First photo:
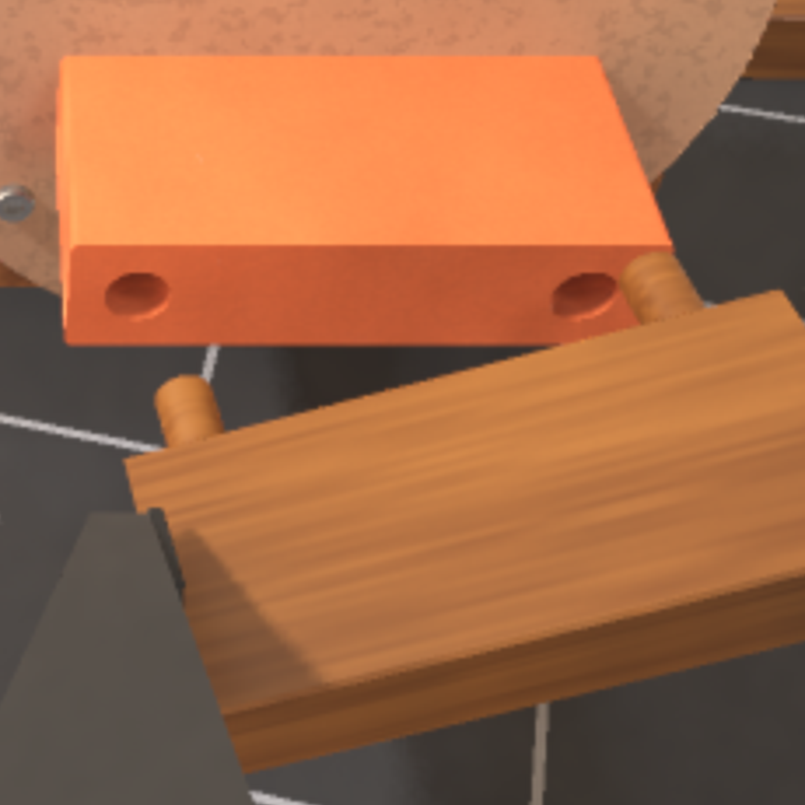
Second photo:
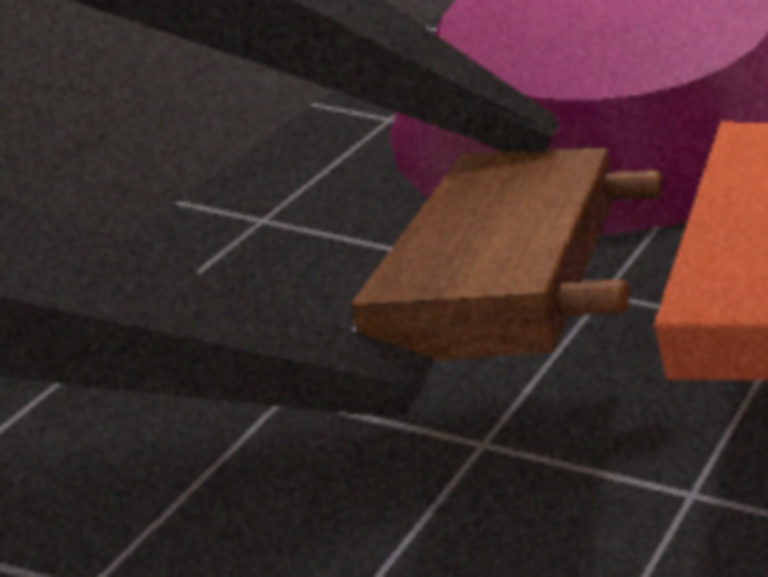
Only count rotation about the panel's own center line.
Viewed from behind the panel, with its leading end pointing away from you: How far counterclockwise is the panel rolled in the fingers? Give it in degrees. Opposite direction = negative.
+13.7
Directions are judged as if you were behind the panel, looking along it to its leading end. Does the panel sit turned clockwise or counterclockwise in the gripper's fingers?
Counterclockwise
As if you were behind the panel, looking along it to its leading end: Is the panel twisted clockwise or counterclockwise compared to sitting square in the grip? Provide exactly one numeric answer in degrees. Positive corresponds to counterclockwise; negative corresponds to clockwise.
+13.7
